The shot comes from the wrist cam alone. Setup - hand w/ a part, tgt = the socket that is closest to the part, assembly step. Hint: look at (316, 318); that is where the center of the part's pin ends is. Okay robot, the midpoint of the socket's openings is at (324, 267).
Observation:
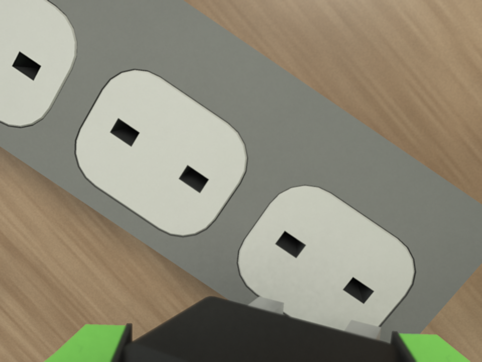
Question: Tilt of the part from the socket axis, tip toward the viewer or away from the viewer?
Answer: Away
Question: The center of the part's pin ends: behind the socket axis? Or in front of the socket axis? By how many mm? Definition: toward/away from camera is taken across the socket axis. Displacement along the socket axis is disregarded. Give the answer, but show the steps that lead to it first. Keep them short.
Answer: Tip at (316, 318), socket at (324, 267)
Gap along the axis ≈ 20.3 mm
Pushed straight in, it lands at (312, 281)
Its miss has a component of 12.9 px away from the viewer
Scale that way ≈ 3.52 px/mm
Offset = 12.9 / 3.52 = 3.7 mm
Final answer: Behind, 3.7 mm
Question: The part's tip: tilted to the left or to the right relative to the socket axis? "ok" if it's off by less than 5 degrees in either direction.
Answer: Right
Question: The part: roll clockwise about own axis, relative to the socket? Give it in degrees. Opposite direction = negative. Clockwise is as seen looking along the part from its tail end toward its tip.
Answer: -31
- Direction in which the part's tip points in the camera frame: [0.44, -0.08, 0.89]
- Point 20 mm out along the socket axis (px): (330, 301)
